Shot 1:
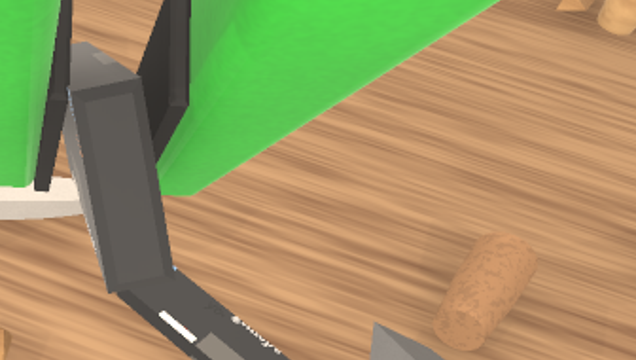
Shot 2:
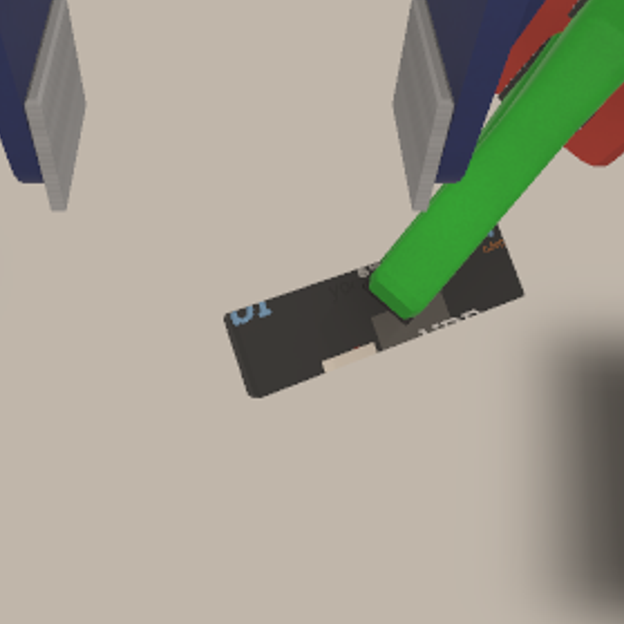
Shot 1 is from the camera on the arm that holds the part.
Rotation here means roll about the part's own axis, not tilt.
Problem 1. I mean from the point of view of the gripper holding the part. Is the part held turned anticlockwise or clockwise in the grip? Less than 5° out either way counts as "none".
Anticlockwise
